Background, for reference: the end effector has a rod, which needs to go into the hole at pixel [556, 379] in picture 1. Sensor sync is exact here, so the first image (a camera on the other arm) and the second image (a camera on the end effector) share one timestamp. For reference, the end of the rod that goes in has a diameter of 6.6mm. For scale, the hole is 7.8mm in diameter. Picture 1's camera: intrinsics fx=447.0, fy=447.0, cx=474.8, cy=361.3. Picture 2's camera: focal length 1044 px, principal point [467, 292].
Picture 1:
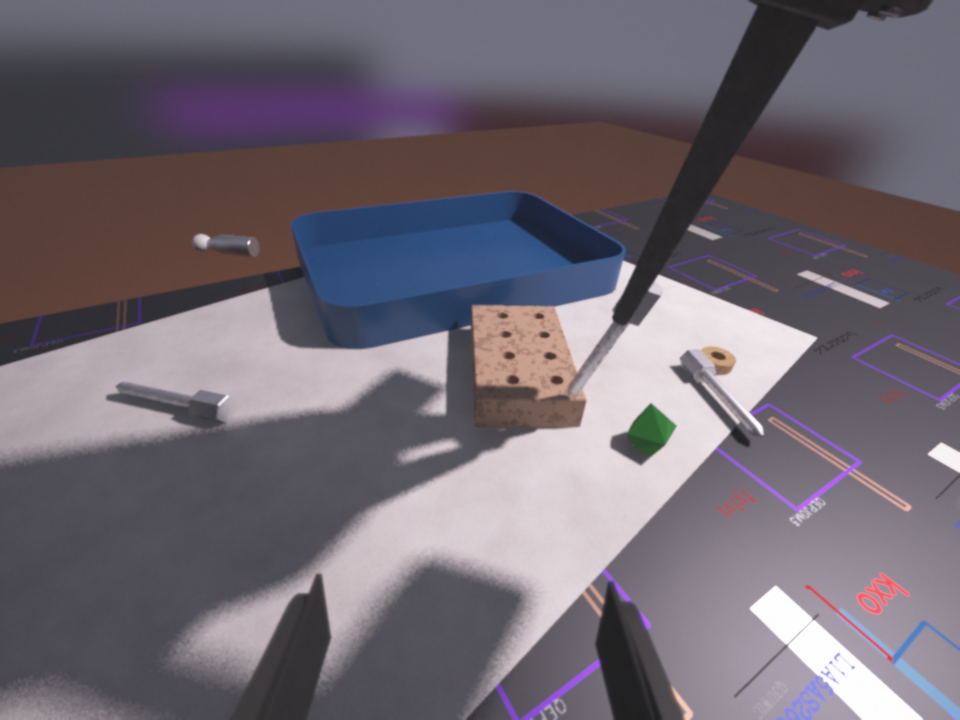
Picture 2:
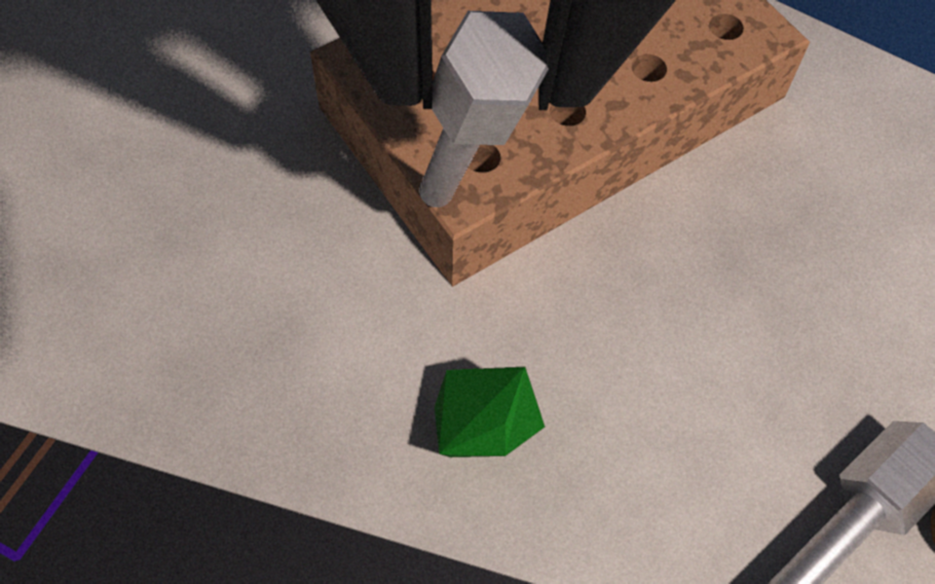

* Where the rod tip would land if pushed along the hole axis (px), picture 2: [433, 202]

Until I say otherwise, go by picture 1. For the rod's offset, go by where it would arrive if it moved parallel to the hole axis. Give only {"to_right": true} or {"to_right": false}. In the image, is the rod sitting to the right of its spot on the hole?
{"to_right": true}

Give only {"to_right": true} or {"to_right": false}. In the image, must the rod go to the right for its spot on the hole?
{"to_right": false}
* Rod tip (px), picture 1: [569, 394]
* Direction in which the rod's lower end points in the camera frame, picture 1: [-0.36, 0.72, 0.60]

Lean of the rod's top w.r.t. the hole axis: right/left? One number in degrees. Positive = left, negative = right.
-19

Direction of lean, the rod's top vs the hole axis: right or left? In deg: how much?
19 deg right

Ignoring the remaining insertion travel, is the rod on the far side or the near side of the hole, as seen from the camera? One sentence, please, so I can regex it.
It is on the near side.
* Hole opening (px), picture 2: [482, 157]
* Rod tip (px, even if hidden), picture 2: [433, 196]
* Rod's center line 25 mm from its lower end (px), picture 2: [451, 157]
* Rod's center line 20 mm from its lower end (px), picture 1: [589, 366]
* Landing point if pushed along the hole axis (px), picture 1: [569, 397]
